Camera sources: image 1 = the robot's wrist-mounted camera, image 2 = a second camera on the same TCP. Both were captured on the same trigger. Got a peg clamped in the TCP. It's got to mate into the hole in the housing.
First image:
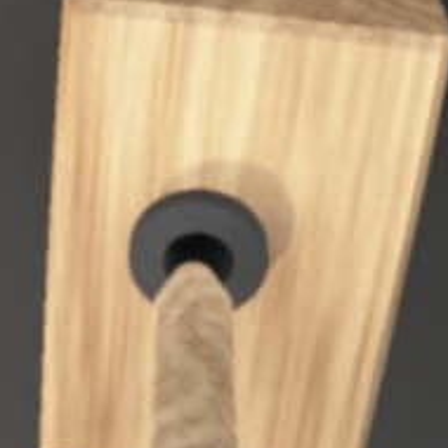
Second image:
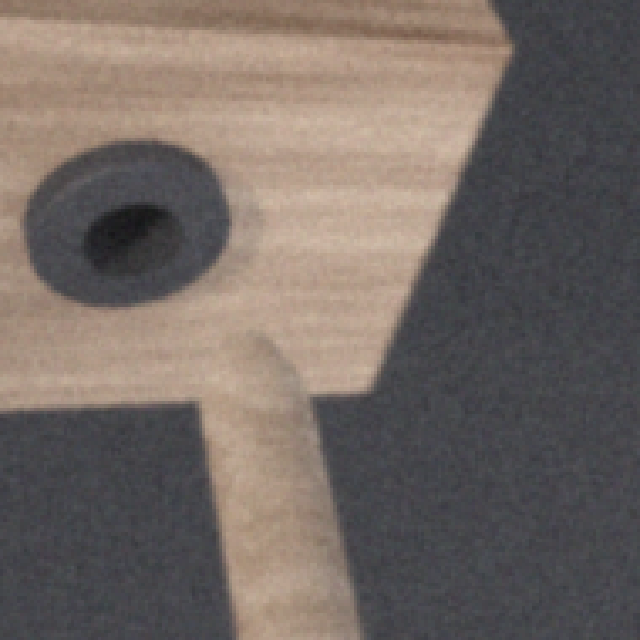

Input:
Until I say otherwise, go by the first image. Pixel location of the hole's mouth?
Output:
(198, 262)
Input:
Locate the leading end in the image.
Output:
(193, 278)
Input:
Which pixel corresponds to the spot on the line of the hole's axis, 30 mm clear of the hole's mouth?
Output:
(191, 422)
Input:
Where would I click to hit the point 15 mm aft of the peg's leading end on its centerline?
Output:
(193, 372)
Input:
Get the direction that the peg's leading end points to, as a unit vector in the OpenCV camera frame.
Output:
[-0.03, -0.56, 0.83]
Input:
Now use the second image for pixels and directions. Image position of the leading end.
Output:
(244, 347)
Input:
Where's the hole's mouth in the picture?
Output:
(132, 241)
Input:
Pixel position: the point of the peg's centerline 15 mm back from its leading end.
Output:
(274, 502)
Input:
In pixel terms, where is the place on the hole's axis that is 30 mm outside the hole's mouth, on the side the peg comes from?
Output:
(216, 533)
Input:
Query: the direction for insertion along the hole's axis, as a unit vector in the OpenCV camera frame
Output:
[-0.32, -0.74, 0.59]
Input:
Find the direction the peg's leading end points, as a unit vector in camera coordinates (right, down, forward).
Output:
[-0.22, -0.77, 0.60]
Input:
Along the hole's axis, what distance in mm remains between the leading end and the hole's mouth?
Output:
13.0 mm
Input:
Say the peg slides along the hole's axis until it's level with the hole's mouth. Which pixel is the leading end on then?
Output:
(207, 233)
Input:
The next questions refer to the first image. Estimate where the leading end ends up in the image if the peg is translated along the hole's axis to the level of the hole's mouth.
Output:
(195, 217)
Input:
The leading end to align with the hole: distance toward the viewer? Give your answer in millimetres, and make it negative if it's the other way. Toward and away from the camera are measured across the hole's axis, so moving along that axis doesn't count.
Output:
-6.3
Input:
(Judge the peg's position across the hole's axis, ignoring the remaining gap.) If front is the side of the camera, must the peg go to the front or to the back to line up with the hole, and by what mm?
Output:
To the back, 6.3 mm.
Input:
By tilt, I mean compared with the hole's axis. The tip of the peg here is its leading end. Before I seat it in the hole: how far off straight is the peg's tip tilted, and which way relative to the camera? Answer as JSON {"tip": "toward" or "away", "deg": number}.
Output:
{"tip": "toward", "deg": 5.4}
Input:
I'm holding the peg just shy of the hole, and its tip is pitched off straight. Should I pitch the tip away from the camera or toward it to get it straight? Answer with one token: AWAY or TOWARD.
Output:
AWAY
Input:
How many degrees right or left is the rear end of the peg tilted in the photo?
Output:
1.7° right.
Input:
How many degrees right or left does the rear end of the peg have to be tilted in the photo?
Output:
1.7° left.
